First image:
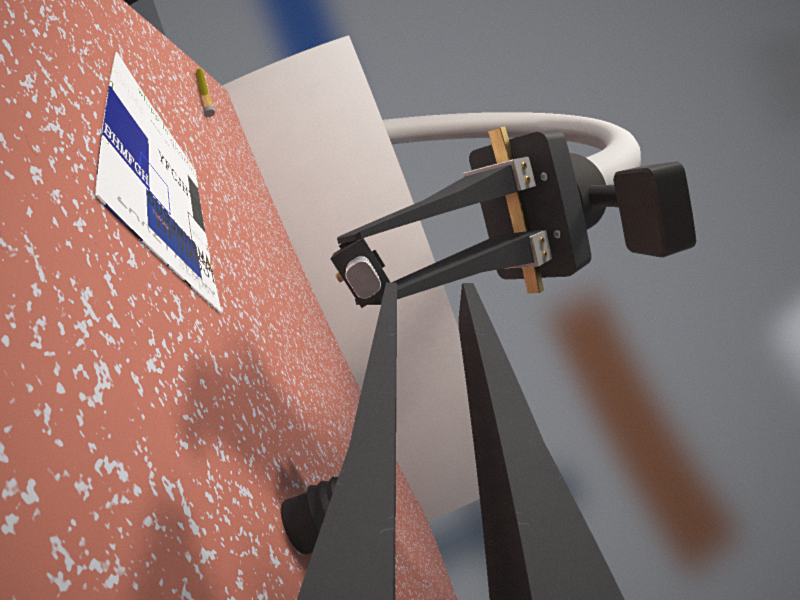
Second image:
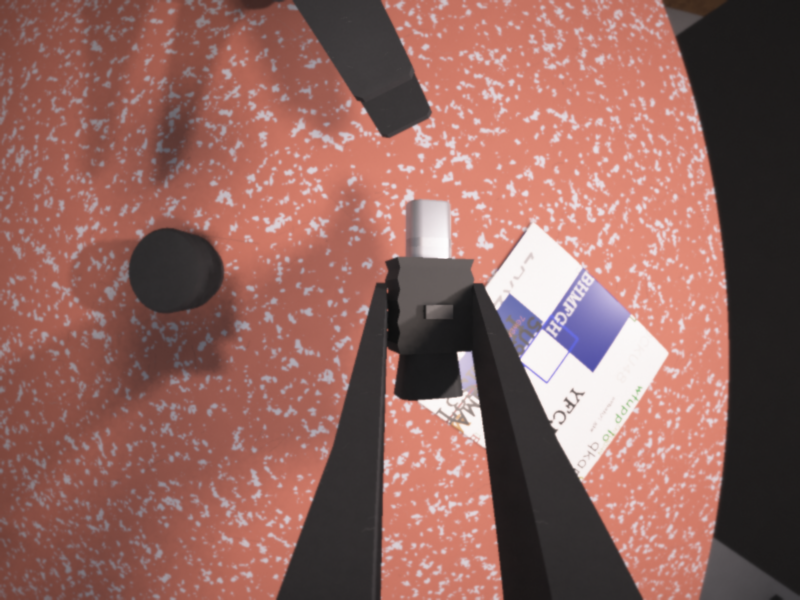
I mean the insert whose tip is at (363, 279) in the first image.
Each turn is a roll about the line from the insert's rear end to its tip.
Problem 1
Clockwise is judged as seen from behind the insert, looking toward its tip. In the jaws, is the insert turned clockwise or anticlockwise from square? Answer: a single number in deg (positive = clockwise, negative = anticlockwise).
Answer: 16

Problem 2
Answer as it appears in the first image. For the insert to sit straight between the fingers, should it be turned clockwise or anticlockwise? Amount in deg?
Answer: 16° clockwise
